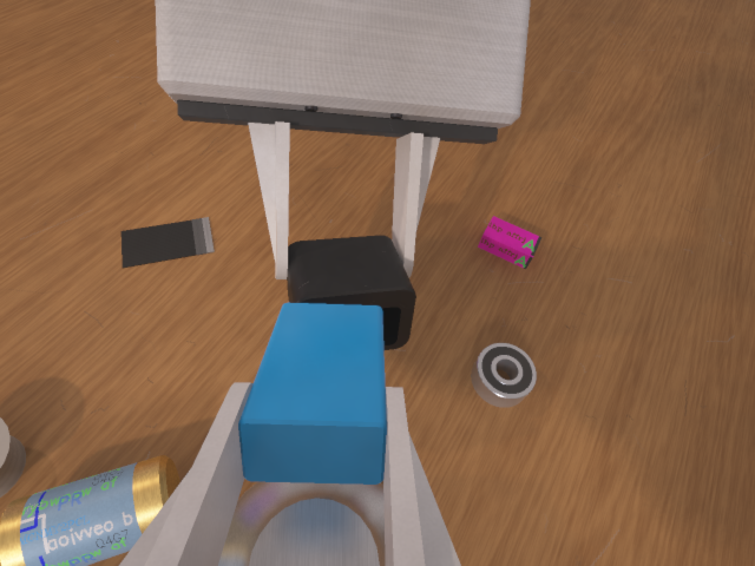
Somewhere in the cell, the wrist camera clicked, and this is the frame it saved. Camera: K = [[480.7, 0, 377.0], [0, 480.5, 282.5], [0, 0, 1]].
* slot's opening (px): (355, 330)
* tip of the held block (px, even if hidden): (332, 328)
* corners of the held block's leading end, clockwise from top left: (284, 303), (380, 306), (378, 351), (286, 348)
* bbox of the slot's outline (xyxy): [308, 306, 401, 355]
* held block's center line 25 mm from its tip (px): (326, 367)
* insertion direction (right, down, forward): [-0.23, -0.62, 0.75]
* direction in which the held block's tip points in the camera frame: [-0.01, -0.42, 0.91]
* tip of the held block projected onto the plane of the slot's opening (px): (327, 305)
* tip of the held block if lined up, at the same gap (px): (361, 352)
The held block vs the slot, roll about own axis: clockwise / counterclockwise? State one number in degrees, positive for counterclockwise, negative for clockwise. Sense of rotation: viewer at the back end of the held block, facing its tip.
0
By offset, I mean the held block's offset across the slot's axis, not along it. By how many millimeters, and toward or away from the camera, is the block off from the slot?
17.2 mm toward the camera.
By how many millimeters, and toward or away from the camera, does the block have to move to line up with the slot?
17.2 mm away from the camera.
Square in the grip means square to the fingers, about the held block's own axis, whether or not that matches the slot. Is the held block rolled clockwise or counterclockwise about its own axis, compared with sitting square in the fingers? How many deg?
0 deg
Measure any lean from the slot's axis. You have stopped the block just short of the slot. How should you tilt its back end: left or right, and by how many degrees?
Right, 10°
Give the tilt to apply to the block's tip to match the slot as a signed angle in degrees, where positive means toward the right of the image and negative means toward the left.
-10°
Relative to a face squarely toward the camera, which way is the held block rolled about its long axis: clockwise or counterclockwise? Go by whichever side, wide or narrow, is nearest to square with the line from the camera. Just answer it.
counterclockwise
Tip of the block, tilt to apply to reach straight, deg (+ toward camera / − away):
17°
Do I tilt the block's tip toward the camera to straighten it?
Yes.
